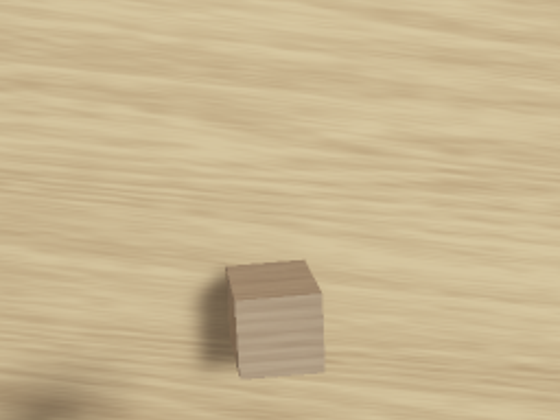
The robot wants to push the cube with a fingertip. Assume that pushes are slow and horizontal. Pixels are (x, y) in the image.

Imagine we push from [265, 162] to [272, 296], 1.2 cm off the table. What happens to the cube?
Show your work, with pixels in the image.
In the image, it goes mostly down.
The center of mass is at [273, 317].
The push's line passes through the center of mass.
Pushing down, through the center of mass, slides it with almost no turn.
Answer: It slides along with almost no turn.
